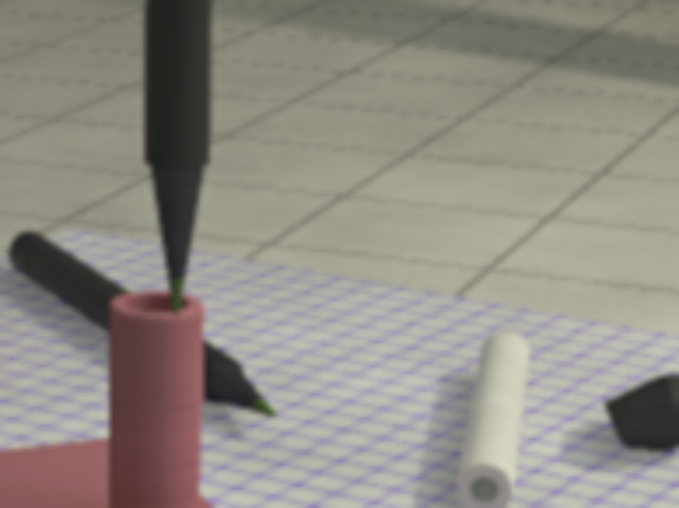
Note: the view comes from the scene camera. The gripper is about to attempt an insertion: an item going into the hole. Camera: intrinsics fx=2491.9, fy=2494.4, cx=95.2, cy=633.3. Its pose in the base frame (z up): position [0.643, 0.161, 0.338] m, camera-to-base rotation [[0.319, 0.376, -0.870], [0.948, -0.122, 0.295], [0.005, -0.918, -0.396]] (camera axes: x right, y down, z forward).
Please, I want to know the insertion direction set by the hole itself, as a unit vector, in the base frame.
[0.00, 0.00, -1.00]
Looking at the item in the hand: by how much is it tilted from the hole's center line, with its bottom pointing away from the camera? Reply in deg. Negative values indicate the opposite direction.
+1
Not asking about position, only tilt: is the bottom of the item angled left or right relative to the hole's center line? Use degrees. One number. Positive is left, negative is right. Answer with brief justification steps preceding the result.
Bottom at x=176, y=313
30 mm back along its center line: x=177, y=131
If it were straight, that would be at x=179, y=130
The difference has a component of 2.0 px left
At about 6.28 px/mm, that's 2.0 / 6.28 = 0.3 mm
Its top leans asin(0.3 / 30) = 1° that way, so its bottom points right
Final answer: -1
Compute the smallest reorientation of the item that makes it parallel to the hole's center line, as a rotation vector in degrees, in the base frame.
[-1, -1, 0]
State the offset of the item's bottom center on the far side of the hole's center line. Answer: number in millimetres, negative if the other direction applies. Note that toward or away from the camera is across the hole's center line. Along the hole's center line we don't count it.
-6.5
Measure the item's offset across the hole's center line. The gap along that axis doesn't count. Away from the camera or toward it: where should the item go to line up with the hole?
Away from it
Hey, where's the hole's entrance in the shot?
x=156, y=303
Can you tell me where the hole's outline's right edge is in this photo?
x=190, y=303
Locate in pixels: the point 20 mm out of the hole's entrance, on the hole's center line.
x=158, y=184
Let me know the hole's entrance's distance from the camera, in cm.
41.9 cm
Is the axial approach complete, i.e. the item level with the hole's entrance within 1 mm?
Yes
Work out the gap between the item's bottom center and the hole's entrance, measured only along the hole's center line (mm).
0.2
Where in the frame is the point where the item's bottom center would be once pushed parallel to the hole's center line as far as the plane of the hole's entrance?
x=176, y=314
